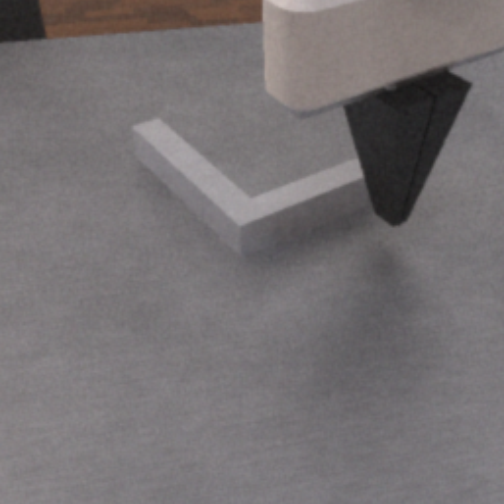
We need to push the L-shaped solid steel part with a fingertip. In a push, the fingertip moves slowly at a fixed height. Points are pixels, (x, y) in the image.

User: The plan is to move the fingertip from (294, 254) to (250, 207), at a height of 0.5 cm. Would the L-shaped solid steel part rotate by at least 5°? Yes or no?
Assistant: No
